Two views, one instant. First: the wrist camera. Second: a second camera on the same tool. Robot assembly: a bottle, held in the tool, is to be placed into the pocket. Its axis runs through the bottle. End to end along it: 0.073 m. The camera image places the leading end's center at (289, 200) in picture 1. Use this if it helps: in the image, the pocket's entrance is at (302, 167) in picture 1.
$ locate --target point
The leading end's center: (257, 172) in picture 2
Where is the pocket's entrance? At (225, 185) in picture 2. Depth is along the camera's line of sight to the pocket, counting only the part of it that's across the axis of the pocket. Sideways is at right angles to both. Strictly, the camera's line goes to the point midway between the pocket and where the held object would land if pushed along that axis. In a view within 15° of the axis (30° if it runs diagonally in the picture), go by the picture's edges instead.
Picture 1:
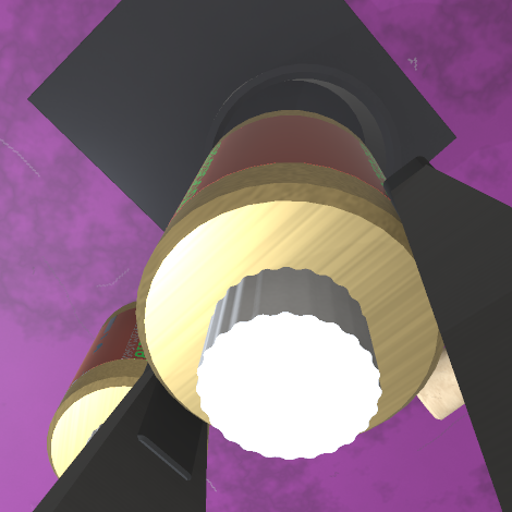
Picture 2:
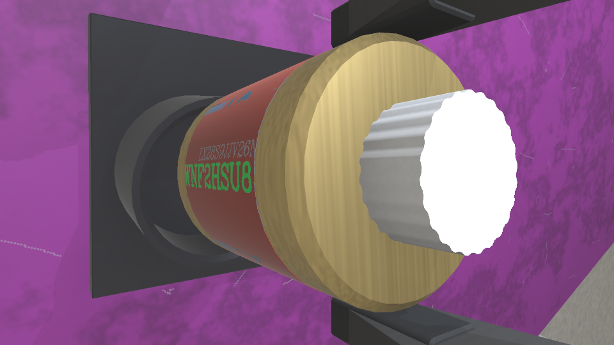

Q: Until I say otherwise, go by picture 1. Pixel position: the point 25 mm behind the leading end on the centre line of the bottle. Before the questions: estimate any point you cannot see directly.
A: (288, 239)

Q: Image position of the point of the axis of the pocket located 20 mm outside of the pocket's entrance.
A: (313, 178)

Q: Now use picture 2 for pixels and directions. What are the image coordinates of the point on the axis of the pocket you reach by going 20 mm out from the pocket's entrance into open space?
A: (250, 198)

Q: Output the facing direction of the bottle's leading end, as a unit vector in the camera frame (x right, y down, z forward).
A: [-0.56, 0.00, 0.83]

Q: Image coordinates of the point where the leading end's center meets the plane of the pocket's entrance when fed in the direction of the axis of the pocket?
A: (228, 161)

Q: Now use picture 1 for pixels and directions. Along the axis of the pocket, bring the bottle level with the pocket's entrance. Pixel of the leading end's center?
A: (280, 185)

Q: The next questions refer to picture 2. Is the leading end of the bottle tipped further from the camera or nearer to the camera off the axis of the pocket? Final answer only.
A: further

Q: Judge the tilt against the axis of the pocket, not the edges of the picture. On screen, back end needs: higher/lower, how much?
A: Lower, 9°

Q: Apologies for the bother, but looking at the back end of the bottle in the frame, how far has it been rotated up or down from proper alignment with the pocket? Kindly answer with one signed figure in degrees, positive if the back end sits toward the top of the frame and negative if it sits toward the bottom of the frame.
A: +9°
